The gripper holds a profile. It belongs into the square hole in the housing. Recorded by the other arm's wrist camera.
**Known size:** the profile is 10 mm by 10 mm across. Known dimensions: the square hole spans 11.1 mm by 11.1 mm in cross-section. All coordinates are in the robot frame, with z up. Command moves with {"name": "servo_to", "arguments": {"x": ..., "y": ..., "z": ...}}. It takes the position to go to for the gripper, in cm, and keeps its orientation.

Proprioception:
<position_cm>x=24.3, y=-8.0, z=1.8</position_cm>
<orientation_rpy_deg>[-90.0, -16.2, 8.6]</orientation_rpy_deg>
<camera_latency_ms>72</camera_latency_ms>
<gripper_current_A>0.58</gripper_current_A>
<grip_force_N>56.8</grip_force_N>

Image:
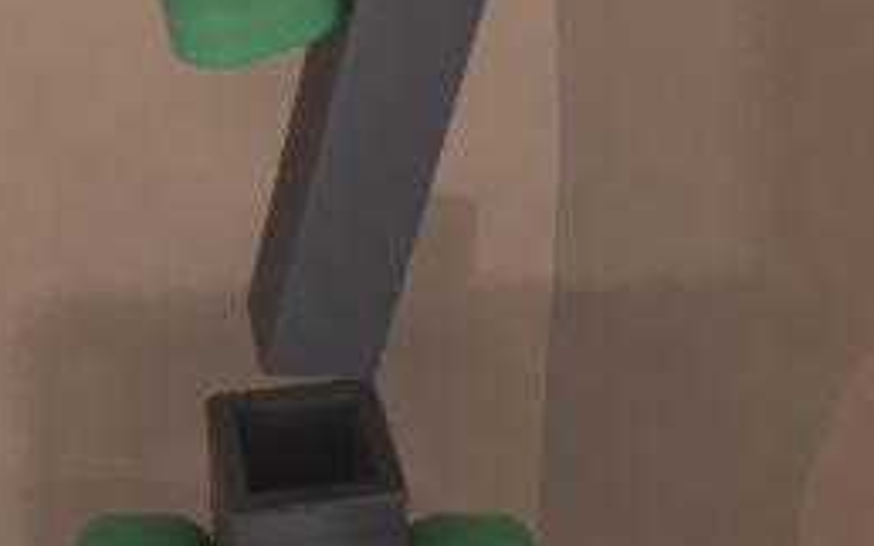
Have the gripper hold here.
{"name": "servo_to", "arguments": {"x": 24.3, "y": -8.0, "z": 1.8}}

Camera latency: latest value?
72 ms
